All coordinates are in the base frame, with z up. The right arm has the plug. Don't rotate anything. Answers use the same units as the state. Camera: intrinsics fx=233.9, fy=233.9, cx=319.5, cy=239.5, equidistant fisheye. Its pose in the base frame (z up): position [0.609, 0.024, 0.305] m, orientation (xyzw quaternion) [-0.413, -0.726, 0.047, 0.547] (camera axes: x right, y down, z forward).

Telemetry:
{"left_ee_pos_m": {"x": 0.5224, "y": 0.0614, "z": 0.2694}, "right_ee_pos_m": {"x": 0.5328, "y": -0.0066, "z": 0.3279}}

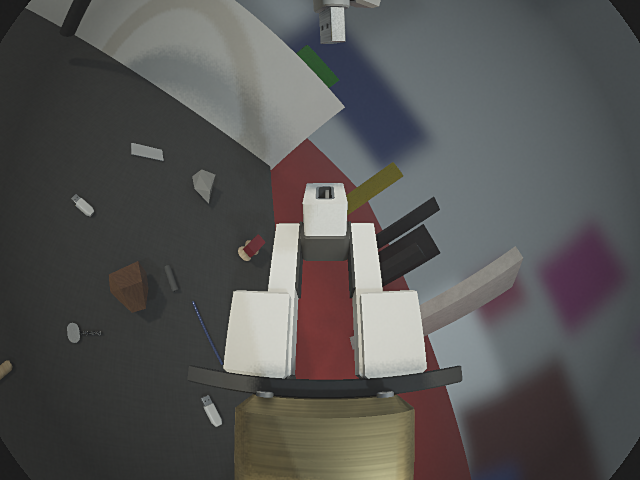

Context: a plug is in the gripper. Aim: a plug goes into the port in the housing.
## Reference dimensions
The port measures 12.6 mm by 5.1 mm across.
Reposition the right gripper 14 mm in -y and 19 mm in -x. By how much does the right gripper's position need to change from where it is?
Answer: {"x": -0.0190, "y": -0.0140, "z": 0.0000}
